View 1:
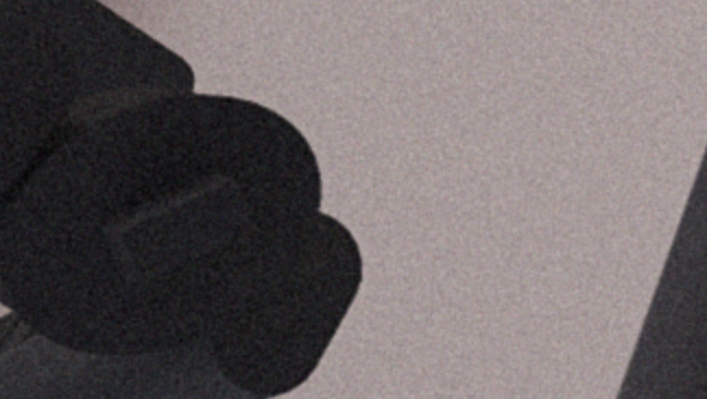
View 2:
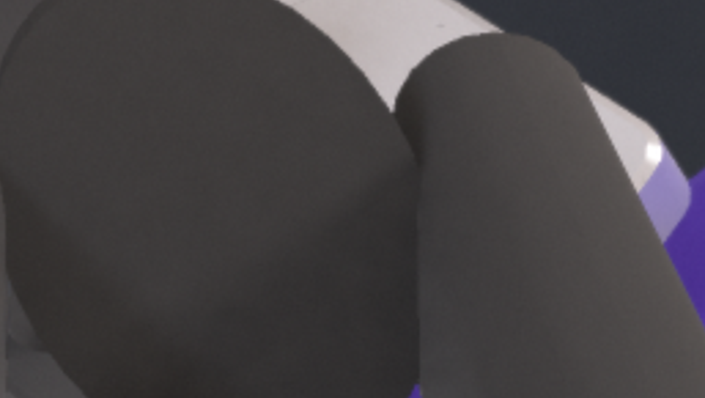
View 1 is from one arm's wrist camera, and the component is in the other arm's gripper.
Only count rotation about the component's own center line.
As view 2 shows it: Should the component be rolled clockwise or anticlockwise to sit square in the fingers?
Clockwise

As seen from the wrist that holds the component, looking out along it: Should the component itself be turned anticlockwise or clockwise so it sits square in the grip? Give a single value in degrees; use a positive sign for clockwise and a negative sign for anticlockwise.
32

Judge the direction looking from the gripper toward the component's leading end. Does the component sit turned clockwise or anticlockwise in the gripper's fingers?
Anticlockwise
